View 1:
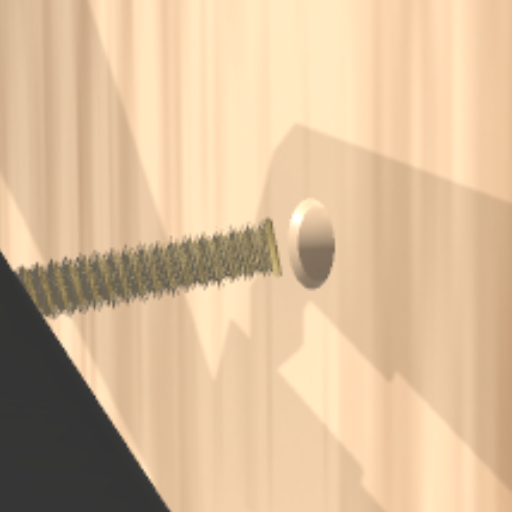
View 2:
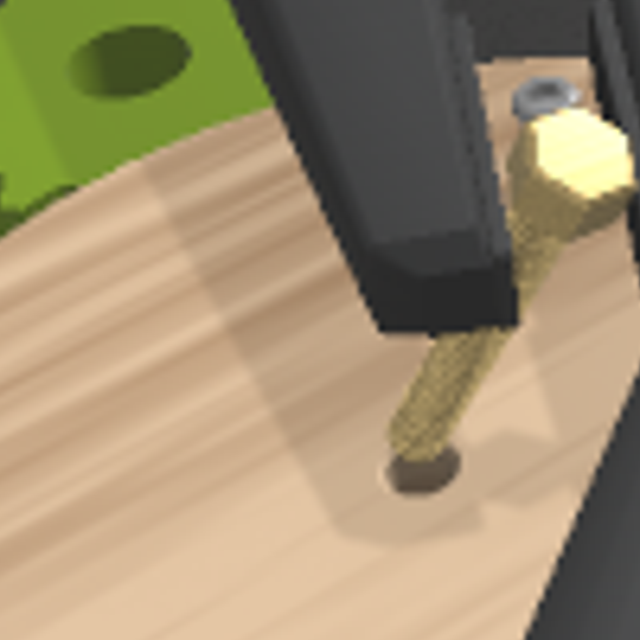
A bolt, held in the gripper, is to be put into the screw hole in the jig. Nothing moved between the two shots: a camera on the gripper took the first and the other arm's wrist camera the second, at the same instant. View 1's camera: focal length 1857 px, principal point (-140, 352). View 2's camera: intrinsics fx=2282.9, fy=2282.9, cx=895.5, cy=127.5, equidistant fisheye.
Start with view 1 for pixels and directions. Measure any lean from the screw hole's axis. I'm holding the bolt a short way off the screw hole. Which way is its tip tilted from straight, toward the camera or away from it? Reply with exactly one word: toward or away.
toward
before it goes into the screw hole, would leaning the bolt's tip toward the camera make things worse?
yes
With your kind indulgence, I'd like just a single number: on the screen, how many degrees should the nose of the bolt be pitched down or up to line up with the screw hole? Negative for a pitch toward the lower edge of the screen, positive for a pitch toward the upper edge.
-9°
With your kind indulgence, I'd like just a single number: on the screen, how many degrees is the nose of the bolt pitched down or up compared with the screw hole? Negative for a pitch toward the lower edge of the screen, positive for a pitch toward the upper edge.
+9°
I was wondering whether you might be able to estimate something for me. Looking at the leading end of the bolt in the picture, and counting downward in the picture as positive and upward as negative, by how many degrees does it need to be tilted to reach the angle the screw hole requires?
+9°
